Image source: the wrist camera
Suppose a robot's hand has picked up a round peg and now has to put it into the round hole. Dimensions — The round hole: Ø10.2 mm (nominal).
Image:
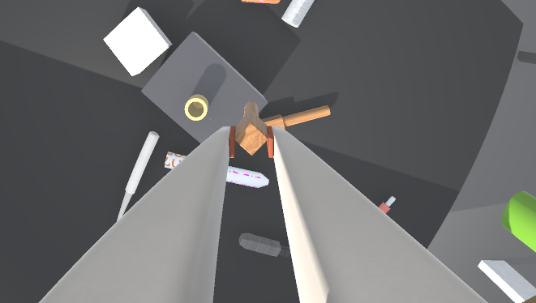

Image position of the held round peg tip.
[251, 107]

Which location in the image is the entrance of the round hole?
[195, 109]

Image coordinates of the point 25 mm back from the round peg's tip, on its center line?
[251, 118]

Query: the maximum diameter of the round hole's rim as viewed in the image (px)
16 px

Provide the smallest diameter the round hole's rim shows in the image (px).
16 px

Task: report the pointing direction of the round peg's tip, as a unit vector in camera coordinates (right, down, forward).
[-0.11, -0.29, 0.95]

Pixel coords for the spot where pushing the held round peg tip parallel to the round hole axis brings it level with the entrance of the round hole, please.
[250, 105]

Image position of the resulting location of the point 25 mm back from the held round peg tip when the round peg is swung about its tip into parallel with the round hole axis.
[255, 117]

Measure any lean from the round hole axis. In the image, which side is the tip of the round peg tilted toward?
Right

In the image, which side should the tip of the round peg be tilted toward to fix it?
Left
